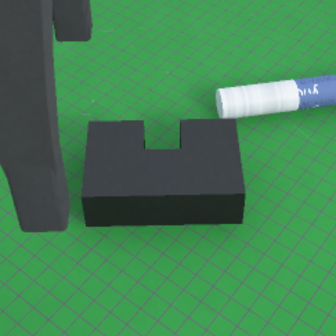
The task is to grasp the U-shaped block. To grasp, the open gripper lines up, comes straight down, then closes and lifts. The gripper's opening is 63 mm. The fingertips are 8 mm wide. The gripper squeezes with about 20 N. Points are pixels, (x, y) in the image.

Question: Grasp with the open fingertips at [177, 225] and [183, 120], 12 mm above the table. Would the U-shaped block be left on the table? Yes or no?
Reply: No
